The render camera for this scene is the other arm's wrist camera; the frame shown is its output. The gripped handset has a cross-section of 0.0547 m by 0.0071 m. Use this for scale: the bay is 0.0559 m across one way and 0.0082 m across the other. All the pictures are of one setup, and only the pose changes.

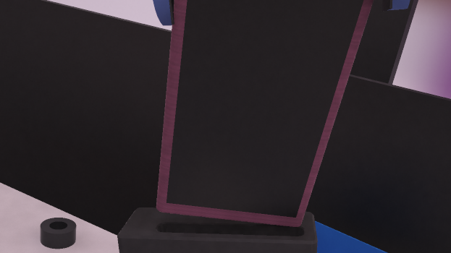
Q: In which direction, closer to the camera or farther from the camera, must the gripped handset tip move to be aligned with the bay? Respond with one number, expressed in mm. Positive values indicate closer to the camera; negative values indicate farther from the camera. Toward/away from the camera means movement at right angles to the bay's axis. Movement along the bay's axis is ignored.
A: 0.4

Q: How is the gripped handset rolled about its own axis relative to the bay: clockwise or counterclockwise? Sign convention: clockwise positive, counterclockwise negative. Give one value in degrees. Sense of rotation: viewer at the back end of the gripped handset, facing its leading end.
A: -8

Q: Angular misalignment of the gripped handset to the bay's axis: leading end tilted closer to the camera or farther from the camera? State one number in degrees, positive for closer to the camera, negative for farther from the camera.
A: -13

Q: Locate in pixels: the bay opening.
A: (229, 228)

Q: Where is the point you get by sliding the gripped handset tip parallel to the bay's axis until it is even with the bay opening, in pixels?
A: (230, 228)

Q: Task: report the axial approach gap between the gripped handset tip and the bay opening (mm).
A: 5.5

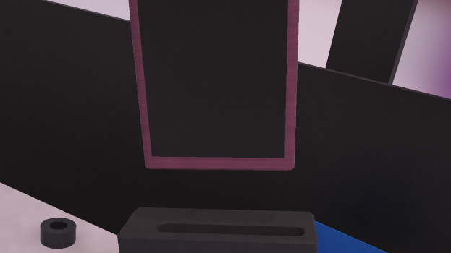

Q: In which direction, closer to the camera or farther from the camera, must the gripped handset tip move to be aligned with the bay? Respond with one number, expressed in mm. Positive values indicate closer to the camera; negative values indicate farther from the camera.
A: 4.3

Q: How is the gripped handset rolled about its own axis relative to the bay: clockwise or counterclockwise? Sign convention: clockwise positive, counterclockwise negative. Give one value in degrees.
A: 0

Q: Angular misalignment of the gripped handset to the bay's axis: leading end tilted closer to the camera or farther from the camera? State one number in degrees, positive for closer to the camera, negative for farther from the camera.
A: 0

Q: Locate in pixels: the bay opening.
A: (229, 228)

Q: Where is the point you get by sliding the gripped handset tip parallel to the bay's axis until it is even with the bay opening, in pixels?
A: (220, 224)

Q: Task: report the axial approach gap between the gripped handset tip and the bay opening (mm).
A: 23.2

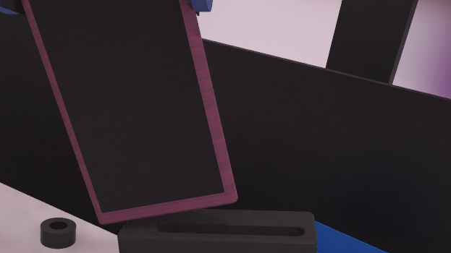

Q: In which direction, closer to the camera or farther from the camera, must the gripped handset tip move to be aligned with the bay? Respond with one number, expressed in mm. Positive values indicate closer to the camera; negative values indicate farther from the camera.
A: 5.0

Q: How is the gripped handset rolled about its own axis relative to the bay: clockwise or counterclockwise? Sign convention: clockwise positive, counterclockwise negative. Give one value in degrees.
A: 0

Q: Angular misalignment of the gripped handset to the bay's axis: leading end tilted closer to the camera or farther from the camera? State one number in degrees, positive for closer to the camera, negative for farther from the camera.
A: 3

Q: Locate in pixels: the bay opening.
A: (229, 228)

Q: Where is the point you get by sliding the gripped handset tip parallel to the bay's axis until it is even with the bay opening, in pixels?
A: (168, 226)

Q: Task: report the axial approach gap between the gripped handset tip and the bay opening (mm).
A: 6.2

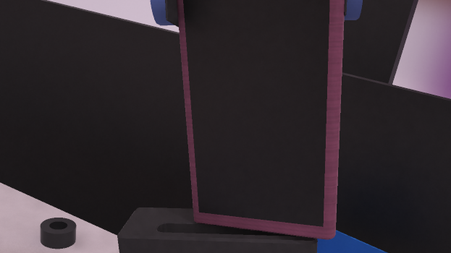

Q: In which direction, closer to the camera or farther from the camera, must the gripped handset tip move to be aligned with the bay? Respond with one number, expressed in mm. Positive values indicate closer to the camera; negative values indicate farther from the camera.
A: -1.9

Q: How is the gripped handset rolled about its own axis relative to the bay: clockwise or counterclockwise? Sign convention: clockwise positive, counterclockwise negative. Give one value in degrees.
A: 17

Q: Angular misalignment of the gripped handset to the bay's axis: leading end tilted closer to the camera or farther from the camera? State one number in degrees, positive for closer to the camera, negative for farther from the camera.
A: 2

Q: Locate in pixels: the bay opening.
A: (229, 228)

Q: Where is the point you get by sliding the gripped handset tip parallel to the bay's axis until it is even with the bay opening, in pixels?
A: (261, 230)

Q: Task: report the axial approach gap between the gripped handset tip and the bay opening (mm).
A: 1.2

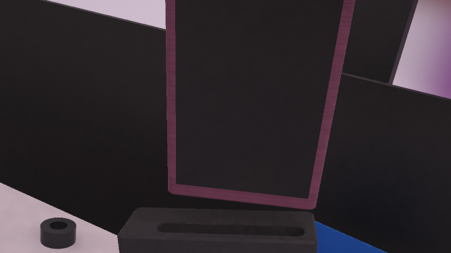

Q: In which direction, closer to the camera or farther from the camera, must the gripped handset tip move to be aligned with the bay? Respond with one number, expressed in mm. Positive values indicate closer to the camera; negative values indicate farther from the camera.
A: 1.1

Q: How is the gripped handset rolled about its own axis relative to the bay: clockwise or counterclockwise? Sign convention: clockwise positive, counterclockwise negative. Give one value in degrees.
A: 1

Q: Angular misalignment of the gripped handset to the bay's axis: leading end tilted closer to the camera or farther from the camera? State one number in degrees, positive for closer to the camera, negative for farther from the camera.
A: -10

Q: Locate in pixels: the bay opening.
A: (229, 228)

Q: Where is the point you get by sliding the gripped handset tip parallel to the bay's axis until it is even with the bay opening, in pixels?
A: (241, 227)

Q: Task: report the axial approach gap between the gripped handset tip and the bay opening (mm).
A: 12.2

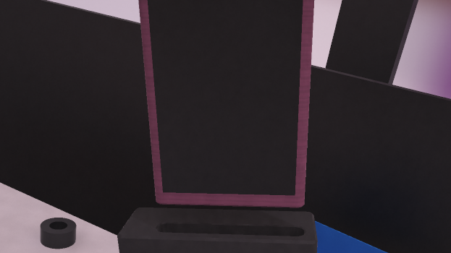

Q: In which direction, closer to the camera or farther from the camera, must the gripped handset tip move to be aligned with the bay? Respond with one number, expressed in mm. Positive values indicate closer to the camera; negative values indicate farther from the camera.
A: 0.0

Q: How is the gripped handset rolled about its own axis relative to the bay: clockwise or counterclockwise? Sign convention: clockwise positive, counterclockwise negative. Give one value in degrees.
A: 0

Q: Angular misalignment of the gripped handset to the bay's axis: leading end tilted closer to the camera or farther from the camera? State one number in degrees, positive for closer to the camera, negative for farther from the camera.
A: 0

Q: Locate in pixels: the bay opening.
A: (229, 228)

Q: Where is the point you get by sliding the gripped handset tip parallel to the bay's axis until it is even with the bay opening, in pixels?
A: (229, 228)

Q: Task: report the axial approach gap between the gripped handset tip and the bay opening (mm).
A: 10.7

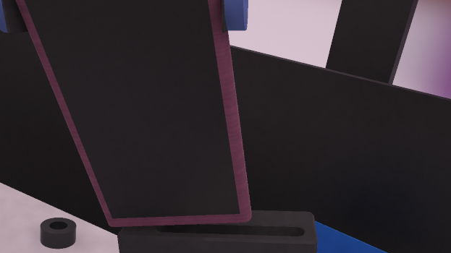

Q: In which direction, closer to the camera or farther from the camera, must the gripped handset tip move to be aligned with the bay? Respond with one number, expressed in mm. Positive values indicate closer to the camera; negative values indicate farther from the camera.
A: 2.0

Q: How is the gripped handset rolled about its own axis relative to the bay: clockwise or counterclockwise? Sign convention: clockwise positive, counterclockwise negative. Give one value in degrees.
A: 0

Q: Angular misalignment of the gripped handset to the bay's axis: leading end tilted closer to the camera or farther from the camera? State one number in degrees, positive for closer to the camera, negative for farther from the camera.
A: -18

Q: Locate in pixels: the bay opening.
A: (229, 228)

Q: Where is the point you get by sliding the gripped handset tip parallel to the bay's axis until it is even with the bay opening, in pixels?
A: (179, 228)

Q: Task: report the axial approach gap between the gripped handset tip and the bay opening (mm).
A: 4.0

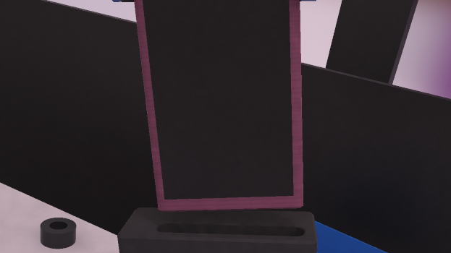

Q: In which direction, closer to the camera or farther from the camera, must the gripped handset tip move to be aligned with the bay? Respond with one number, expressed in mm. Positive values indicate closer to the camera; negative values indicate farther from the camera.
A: 2.4

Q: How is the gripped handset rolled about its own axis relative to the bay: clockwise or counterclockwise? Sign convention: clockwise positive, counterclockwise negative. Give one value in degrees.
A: 0

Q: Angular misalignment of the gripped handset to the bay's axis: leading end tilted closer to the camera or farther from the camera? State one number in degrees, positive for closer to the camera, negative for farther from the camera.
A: 6

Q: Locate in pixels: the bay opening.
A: (229, 228)

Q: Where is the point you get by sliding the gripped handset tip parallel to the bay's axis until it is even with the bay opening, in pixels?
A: (230, 226)

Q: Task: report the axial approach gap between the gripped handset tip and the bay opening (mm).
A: 7.7
